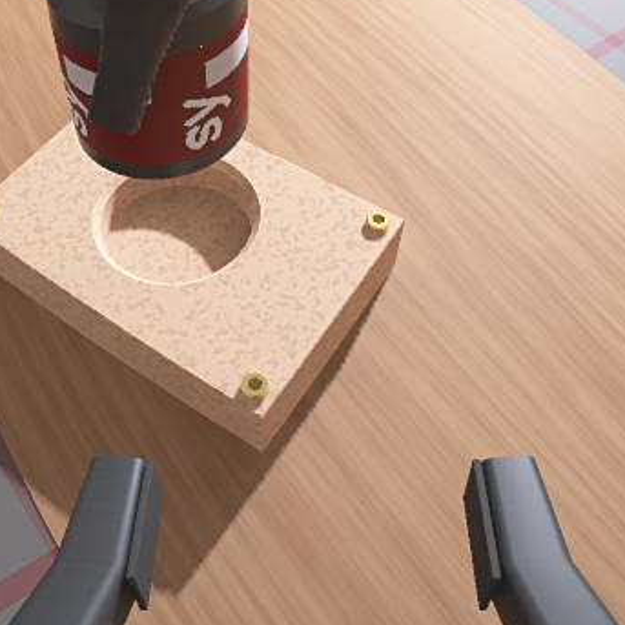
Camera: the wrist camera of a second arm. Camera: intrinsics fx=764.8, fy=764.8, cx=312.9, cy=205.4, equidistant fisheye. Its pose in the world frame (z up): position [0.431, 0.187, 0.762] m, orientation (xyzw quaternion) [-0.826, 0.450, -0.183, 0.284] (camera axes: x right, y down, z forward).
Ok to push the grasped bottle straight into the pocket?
Yes. It's lined up and straight, so guide it straight in.
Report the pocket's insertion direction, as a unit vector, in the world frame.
[0.00, 0.00, -1.00]
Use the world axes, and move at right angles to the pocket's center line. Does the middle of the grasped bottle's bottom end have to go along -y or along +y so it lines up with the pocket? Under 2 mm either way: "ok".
ok
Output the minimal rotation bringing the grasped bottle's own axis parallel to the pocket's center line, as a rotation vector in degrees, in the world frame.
[0, 0, 0]
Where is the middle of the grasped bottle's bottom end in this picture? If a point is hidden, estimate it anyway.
[162, 120]
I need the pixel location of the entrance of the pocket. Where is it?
[175, 213]
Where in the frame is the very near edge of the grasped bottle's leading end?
[170, 177]
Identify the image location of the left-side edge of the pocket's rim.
[99, 225]
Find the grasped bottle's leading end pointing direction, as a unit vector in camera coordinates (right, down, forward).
[-0.05, 0.63, 0.77]
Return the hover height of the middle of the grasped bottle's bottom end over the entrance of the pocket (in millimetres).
35 mm
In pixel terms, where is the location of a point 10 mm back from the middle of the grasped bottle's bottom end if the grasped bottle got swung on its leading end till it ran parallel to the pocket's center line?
[158, 88]
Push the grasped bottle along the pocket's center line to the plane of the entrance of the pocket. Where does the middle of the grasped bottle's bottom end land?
[175, 214]
